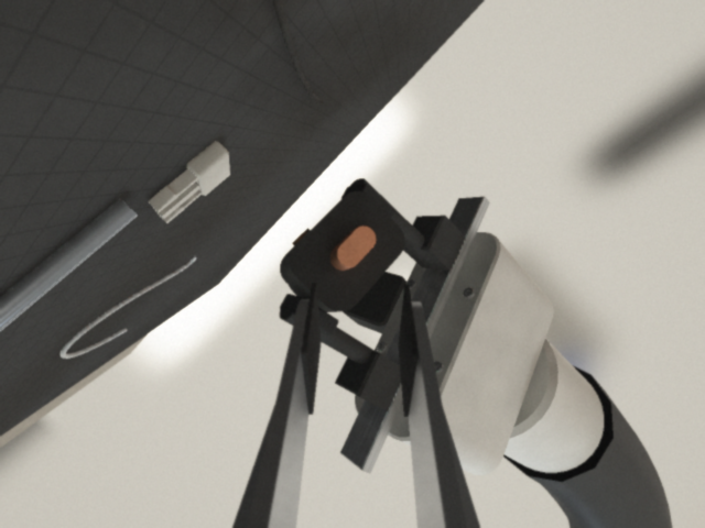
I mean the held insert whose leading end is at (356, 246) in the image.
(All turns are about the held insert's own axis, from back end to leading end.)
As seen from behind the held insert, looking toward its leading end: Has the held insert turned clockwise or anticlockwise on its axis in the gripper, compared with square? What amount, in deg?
anticlockwise, 15 degrees
